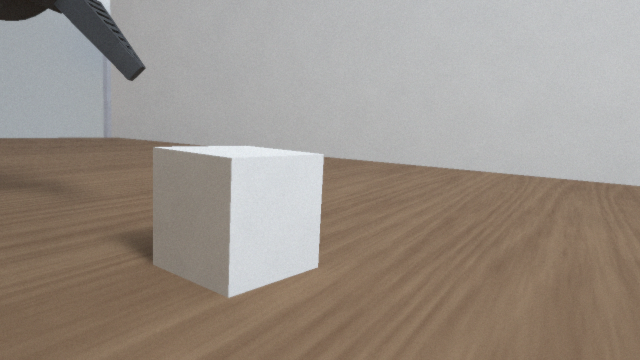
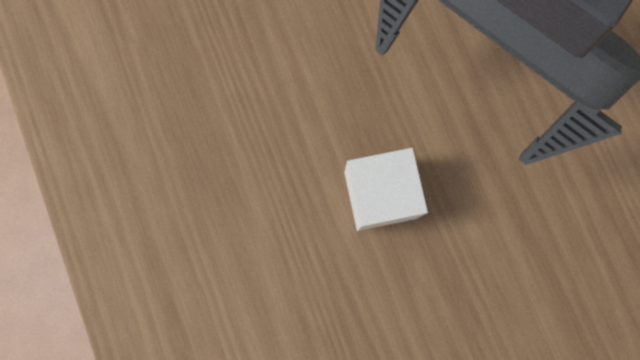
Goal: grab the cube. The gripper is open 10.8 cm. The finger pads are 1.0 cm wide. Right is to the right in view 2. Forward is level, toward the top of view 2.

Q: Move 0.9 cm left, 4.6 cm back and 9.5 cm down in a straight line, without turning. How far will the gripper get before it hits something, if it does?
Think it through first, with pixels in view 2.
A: Path of the gripper's tip: (451, 104) to (414, 194)
Height above the table: 7.7 cm to -1.8 cm
After 8.4 cm, a finger hits the table at (481, 220).
Answer: About 8.4 cm
